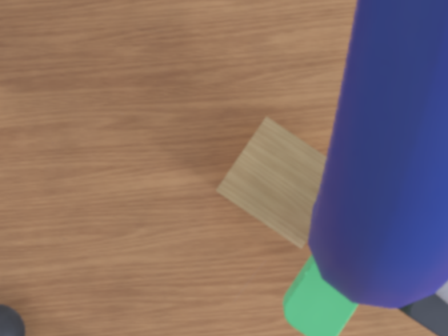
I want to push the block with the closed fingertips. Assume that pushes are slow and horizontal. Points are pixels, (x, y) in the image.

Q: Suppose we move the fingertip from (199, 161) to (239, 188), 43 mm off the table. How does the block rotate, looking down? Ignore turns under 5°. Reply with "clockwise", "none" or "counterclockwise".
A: counterclockwise
